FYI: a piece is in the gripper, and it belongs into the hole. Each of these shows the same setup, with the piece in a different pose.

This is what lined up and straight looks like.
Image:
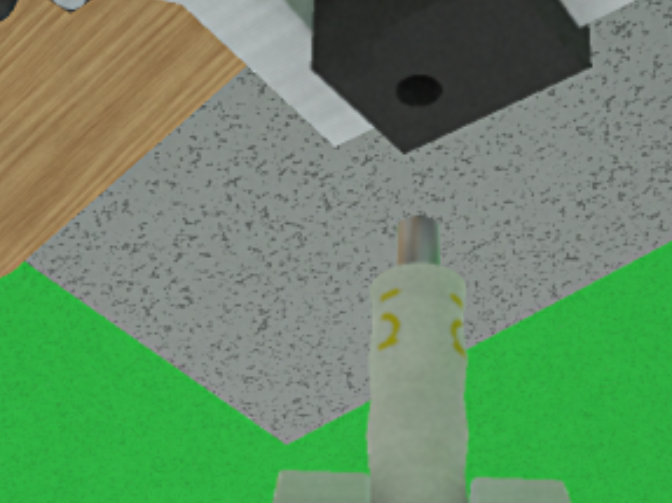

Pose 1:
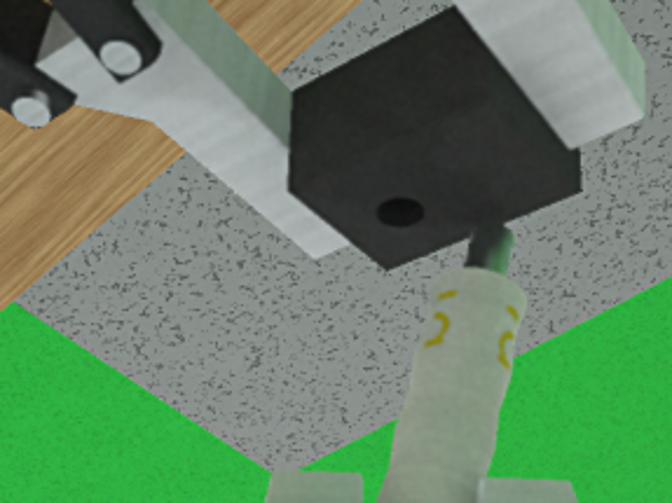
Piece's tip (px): (493, 235)
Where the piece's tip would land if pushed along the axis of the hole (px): (492, 216)
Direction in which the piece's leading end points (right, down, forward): [0.27, -0.87, 0.41]
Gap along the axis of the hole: 3 mm
